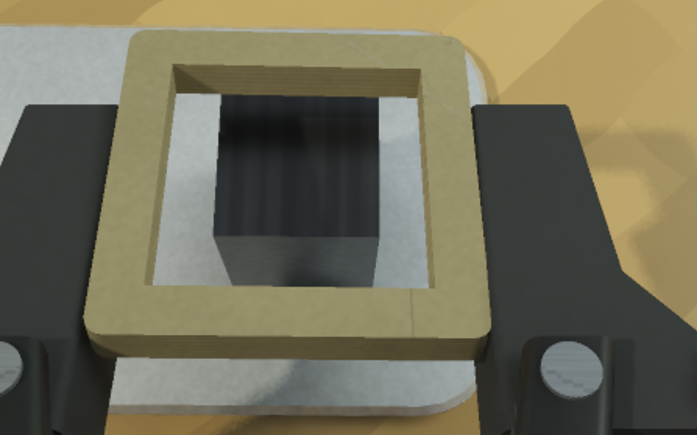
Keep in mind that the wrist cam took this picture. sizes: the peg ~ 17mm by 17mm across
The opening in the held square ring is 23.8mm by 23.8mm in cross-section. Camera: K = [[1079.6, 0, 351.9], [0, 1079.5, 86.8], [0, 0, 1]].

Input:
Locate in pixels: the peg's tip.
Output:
(298, 157)

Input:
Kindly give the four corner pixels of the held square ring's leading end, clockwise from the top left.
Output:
(136, 58), (458, 65), (486, 363), (88, 359)

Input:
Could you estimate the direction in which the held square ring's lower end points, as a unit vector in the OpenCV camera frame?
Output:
[-0.04, 0.64, 0.77]

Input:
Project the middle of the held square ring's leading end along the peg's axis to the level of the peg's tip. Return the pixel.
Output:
(298, 231)

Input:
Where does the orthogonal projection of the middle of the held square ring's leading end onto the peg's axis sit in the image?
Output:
(294, 115)

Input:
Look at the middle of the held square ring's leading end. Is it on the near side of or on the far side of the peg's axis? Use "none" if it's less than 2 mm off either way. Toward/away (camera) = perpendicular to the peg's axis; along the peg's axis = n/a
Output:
Near side

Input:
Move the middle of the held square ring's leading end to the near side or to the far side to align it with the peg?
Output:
Far side

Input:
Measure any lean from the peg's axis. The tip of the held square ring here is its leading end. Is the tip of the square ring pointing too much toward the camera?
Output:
Yes

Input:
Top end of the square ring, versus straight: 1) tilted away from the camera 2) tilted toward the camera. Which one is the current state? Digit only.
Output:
1

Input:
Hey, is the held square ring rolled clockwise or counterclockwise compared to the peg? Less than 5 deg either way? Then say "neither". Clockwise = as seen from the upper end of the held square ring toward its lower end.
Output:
neither

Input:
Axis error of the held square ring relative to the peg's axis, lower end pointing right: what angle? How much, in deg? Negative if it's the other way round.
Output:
-3.5

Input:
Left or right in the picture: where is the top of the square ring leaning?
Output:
Right
